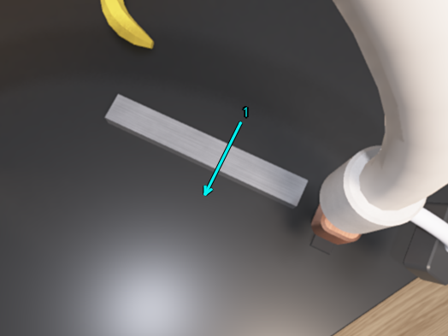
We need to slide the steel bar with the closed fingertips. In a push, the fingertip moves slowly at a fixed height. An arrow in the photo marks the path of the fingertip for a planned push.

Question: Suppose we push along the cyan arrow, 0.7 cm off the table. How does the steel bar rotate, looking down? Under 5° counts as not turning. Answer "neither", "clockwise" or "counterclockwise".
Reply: clockwise
